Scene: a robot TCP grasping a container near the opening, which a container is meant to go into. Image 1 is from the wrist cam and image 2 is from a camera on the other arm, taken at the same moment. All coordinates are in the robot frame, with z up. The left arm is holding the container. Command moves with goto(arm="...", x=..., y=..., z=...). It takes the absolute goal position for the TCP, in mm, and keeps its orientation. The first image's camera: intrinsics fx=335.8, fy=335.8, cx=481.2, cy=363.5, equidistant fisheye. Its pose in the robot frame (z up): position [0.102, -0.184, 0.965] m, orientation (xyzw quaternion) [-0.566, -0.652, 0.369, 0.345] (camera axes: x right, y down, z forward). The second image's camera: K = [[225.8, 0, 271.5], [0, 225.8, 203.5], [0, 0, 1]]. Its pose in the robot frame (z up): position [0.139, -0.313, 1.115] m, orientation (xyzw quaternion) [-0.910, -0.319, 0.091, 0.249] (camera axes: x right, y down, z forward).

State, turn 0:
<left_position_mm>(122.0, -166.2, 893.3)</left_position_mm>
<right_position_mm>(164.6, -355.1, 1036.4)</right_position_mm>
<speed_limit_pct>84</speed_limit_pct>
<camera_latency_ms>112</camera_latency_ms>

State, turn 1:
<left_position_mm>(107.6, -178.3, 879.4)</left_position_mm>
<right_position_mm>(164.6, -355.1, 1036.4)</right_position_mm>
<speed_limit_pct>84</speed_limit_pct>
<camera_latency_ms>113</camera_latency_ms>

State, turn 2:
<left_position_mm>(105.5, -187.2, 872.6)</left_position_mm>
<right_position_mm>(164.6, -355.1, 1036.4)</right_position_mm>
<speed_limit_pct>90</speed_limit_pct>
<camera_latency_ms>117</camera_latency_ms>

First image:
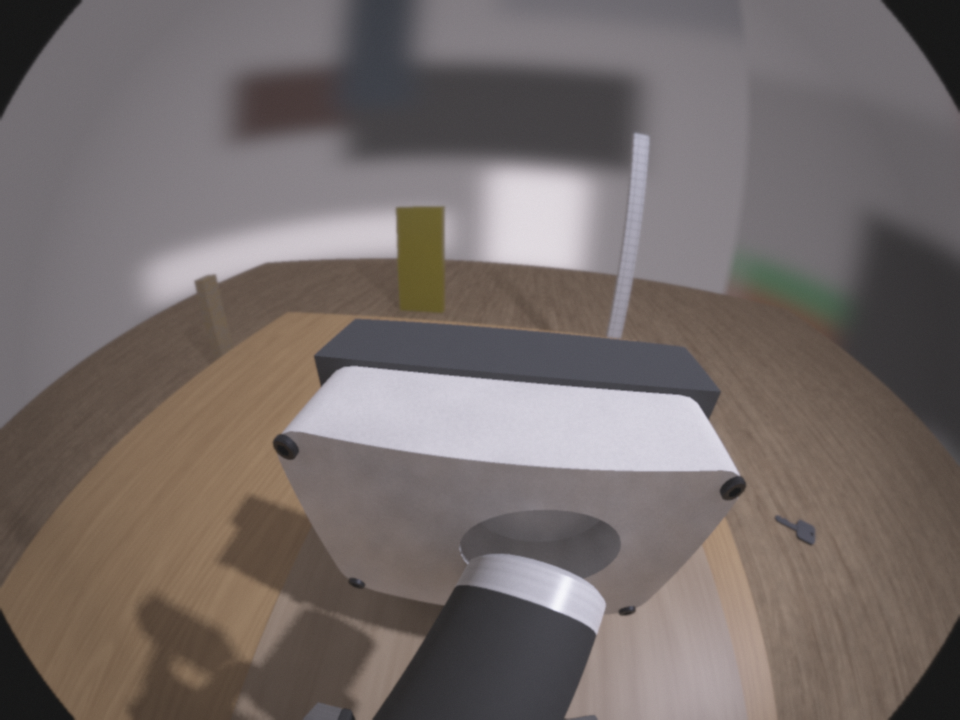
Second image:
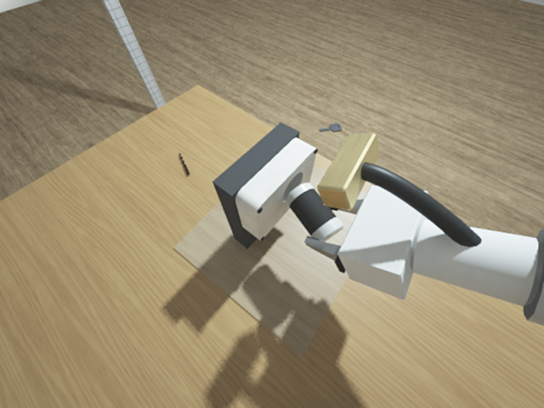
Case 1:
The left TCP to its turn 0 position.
goto(arm="left", x=122.0, y=-166.2, z=893.3)
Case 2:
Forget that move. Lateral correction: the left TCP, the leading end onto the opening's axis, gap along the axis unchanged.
goto(arm="left", x=105.5, y=-187.3, z=877.1)
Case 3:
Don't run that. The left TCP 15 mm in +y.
goto(arm="left", x=105.5, y=-172.2, z=872.6)
